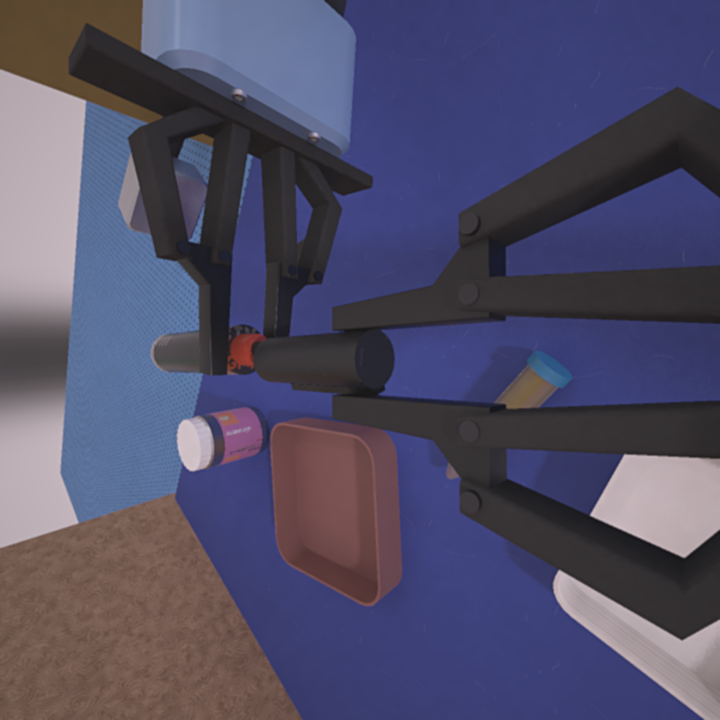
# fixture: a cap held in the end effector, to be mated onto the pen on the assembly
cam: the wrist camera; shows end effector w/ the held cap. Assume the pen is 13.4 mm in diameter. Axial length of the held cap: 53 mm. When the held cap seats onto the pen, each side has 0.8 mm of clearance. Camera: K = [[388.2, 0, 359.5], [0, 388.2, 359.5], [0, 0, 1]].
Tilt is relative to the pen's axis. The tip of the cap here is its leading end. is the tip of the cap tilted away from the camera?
yes
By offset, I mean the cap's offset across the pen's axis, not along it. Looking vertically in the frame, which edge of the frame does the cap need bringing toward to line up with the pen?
The top edge
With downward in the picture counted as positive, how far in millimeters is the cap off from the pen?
+5 mm
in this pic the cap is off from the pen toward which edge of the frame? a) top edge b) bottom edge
b
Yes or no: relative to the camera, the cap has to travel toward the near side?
No
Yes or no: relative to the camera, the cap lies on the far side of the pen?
No
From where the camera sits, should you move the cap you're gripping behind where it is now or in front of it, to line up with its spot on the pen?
Behind
